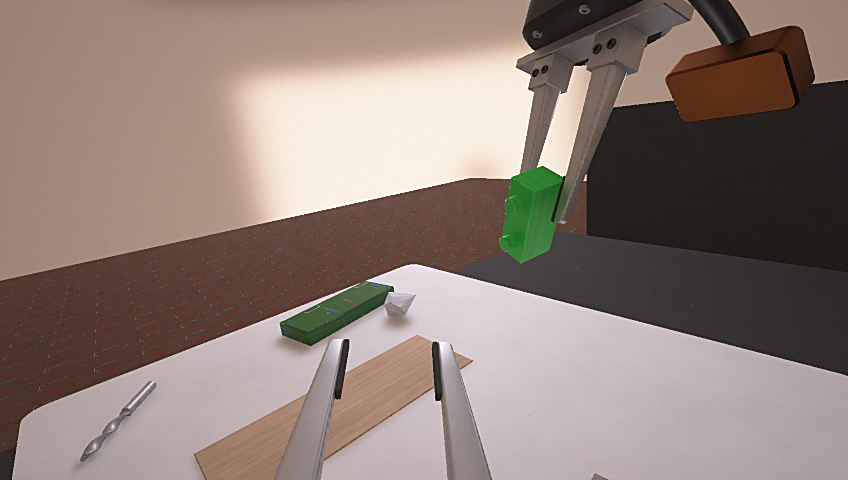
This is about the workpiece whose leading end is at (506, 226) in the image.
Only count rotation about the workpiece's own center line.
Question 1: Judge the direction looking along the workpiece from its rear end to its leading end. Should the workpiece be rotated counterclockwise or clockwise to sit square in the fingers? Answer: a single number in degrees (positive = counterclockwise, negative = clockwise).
-28
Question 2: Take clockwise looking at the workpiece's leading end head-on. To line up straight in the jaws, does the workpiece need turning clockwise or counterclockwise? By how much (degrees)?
Counterclockwise, 28°
